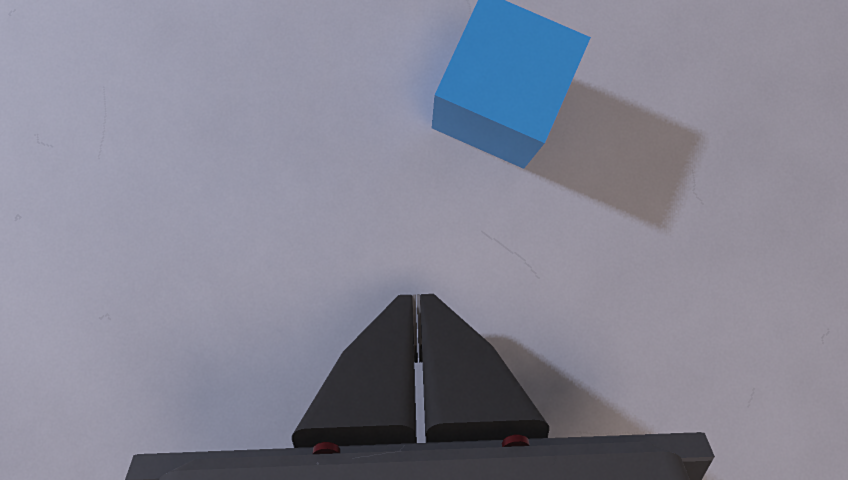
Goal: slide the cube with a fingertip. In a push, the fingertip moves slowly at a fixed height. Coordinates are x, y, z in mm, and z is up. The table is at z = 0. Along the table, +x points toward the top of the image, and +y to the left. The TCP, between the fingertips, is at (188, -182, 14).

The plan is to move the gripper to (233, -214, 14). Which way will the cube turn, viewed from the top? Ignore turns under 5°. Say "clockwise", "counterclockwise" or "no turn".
counterclockwise

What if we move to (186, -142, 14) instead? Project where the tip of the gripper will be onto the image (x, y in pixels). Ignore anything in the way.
(258, 312)
